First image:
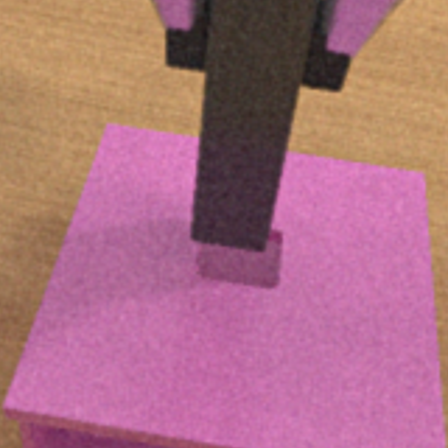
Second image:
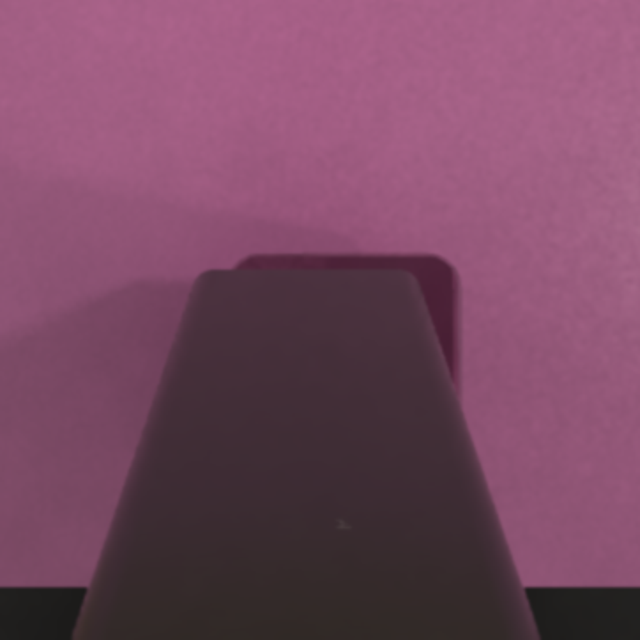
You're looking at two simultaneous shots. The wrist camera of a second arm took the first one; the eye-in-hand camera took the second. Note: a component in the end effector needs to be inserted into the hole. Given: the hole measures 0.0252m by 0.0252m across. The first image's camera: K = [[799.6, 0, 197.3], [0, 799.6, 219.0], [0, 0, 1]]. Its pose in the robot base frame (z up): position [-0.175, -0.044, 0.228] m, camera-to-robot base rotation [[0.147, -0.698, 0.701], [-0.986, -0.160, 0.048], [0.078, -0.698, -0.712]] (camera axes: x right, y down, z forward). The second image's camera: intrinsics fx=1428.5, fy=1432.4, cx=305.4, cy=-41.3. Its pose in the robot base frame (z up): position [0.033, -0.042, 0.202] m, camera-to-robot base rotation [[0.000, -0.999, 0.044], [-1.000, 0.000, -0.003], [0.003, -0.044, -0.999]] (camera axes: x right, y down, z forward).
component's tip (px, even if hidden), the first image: x=231, y=220
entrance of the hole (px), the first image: x=240, y=252
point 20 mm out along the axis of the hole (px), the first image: x=248, y=207
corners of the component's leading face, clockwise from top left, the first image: x=203, y=191, x=268, y=201, x=262, y=252, x=192, y=240
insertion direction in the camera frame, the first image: [-0.08, 0.70, 0.71]
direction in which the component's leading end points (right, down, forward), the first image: [-0.07, 0.66, 0.74]
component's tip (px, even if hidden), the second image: x=305, y=380
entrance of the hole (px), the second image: x=343, y=372
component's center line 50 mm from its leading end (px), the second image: x=305, y=605
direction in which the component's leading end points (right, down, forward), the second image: [0.00, 0.00, 1.00]
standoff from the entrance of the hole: 11 mm
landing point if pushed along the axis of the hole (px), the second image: x=305, y=354
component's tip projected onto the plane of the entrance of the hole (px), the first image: x=227, y=245
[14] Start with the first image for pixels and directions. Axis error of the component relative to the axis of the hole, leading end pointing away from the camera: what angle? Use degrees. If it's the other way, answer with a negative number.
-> 2.8
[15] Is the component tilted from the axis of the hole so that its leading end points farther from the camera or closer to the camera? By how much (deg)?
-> farther, 2.8°
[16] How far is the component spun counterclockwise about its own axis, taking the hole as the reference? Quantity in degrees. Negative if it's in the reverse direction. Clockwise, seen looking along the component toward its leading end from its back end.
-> 0.0
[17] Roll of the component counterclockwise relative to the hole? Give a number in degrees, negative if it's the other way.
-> 0.0
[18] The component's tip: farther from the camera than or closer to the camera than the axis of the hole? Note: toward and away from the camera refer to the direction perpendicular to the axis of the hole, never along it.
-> farther
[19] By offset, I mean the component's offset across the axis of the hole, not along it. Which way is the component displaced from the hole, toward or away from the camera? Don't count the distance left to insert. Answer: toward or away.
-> away
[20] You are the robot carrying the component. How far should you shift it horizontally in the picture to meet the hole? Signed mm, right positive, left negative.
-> +4 mm
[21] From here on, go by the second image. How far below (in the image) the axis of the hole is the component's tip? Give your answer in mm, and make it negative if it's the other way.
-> -2
